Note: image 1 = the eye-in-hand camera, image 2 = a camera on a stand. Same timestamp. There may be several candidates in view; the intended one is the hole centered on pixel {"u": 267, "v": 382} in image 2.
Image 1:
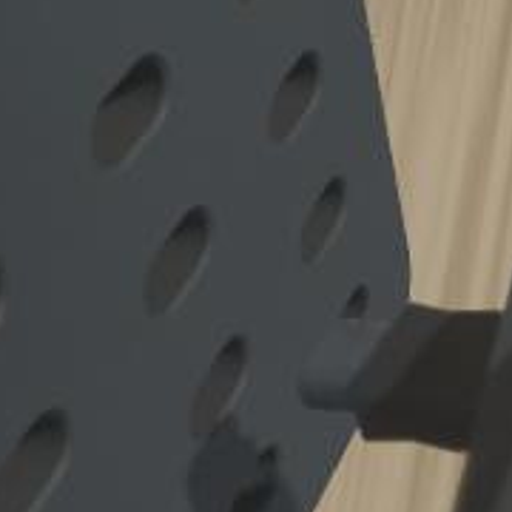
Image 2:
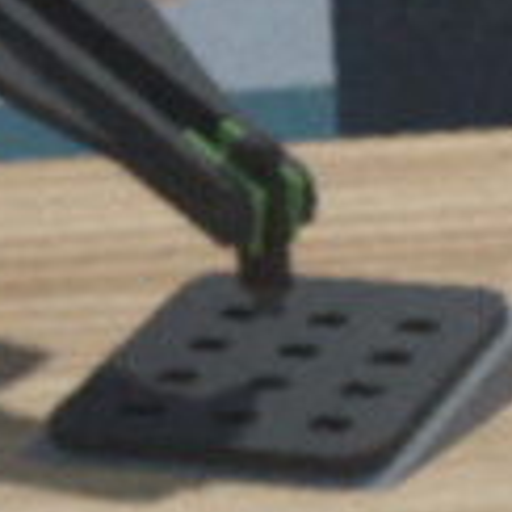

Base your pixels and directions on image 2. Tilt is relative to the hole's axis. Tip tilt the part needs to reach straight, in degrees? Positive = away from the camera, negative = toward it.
+4°
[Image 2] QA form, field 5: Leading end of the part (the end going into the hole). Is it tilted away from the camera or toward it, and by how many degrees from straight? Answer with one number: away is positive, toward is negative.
-4°
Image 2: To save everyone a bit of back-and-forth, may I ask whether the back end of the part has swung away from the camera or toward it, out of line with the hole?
Away
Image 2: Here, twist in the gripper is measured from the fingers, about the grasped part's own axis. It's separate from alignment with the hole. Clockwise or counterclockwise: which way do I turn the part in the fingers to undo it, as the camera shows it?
clockwise
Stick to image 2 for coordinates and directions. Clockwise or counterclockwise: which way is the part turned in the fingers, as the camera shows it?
counterclockwise
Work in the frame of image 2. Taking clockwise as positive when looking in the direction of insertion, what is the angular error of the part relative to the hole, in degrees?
9°
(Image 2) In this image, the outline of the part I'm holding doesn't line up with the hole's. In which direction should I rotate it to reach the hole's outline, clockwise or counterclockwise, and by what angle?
Counterclockwise, 9°.
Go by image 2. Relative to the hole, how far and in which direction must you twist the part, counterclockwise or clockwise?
Twist it 9° counterclockwise.
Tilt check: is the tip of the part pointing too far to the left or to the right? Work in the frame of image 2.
left
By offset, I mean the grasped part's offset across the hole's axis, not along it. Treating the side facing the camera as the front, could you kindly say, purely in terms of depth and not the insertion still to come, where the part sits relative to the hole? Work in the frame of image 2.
Behind it
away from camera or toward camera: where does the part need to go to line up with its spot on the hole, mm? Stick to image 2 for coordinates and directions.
toward camera, 7.3 mm
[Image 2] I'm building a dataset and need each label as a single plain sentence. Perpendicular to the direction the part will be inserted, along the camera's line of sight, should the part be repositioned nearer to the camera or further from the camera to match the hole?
It should be repositioned nearer to the camera.
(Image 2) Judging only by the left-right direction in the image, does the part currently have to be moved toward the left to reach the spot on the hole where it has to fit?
Yes
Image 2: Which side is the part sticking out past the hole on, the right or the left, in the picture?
right
